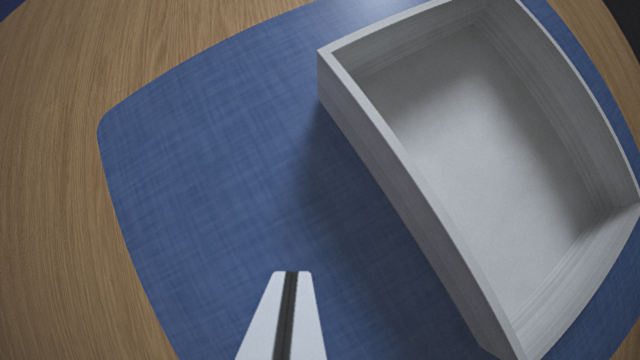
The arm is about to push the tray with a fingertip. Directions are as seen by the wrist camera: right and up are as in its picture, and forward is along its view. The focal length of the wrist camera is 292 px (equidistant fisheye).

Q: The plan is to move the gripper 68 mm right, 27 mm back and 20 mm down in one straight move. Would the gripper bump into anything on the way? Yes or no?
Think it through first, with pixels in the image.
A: Path of the gripper's tip: [292, 276] to [501, 344]
Height above the table: 37 mm to 59 mm
Nothing is in the way.
Answer: No

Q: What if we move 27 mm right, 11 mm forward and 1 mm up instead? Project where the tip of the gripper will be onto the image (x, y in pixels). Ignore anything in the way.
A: [365, 264]

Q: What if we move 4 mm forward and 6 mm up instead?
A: [293, 256]

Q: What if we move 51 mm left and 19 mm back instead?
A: [135, 282]

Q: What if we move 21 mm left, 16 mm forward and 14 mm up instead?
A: [244, 228]
